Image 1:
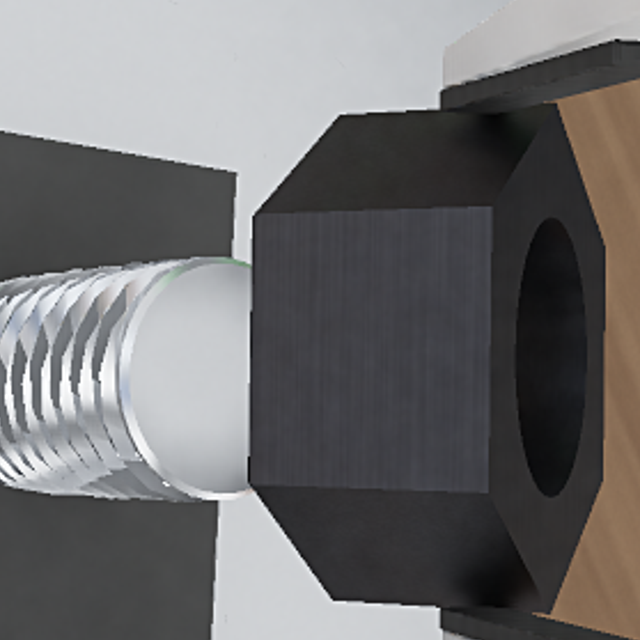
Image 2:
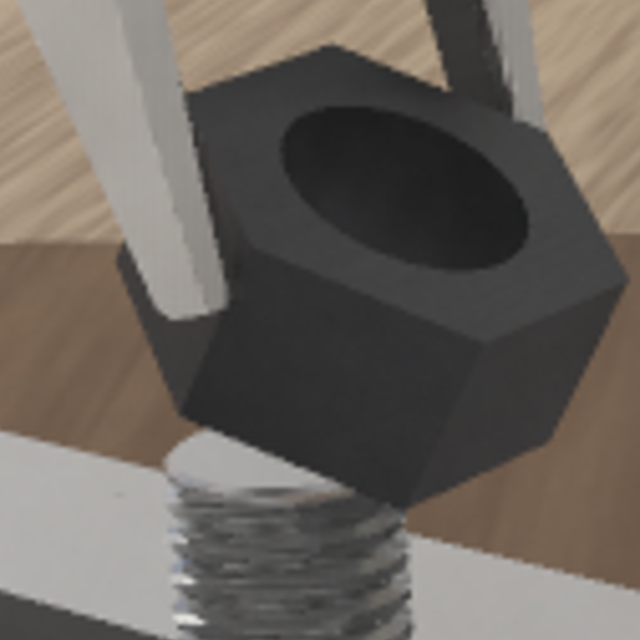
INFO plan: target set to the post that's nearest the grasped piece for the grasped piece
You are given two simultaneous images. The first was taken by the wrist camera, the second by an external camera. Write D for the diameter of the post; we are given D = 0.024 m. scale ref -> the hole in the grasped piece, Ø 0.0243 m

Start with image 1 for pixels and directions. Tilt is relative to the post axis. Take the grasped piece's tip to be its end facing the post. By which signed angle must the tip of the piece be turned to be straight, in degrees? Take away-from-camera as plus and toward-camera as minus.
+30°

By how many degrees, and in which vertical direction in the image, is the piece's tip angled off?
2° up

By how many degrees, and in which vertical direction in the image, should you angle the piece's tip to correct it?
2° down

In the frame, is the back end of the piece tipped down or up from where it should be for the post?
down

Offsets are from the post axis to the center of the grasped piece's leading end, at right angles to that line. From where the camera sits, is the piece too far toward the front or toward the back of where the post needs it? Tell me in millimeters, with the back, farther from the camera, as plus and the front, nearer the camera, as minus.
+5 mm

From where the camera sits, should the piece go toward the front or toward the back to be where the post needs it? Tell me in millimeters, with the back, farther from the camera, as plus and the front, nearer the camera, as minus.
-5 mm

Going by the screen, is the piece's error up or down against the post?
The error is up on the screen.

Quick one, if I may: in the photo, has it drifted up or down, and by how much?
Up, 2 mm
